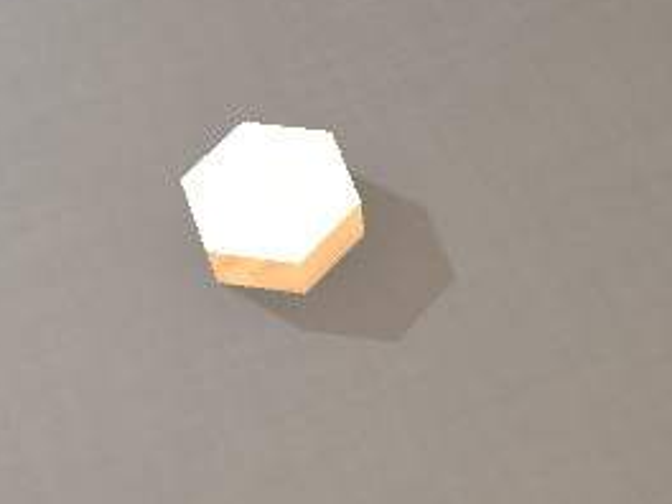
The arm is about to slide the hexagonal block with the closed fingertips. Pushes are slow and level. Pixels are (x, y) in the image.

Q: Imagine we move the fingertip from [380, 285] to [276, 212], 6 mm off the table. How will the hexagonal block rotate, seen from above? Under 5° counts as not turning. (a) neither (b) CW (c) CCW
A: a
